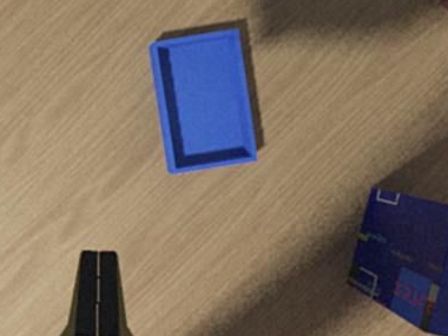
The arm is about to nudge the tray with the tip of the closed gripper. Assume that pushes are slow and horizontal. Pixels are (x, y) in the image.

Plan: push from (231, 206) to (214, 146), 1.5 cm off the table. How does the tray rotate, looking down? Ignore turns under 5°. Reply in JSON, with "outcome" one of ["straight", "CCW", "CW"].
{"outcome": "straight"}
